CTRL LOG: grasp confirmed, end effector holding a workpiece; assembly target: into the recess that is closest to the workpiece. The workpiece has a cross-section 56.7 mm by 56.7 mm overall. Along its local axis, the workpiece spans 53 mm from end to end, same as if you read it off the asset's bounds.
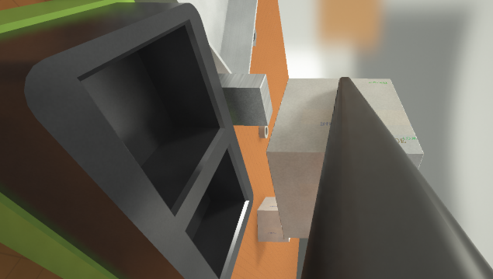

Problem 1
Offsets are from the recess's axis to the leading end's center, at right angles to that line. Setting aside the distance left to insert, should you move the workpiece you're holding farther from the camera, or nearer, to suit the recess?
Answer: Nearer
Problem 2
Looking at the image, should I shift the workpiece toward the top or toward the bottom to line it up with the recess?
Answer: Shift it toward the top of the image.
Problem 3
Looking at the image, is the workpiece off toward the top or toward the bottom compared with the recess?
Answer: It's off toward the bottom of the image.
